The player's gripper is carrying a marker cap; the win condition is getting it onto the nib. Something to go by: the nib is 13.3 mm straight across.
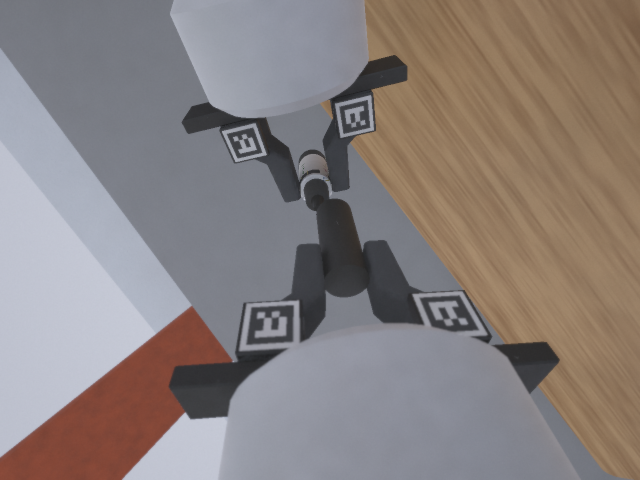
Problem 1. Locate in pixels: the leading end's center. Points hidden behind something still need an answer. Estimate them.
[333, 213]
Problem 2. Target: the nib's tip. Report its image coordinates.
[318, 208]
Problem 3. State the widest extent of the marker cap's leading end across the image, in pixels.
35 px
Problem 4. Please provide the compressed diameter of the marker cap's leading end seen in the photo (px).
29 px
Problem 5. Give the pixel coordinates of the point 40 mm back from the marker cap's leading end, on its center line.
[344, 272]
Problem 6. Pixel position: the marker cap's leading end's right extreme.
[351, 210]
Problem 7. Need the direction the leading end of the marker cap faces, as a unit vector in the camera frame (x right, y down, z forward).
[-0.06, -0.62, 0.78]
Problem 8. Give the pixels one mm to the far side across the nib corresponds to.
1.9
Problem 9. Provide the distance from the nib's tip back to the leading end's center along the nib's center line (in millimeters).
2.1 mm
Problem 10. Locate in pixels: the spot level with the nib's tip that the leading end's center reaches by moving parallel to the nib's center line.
[333, 211]
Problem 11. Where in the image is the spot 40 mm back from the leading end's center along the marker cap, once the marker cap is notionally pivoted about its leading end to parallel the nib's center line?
[345, 267]
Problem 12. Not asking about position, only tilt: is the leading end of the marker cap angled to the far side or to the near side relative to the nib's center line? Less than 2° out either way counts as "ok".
Near side
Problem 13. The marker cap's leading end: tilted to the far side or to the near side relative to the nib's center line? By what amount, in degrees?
Near side, 3°
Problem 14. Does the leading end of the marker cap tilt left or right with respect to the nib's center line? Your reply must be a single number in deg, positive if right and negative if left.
1
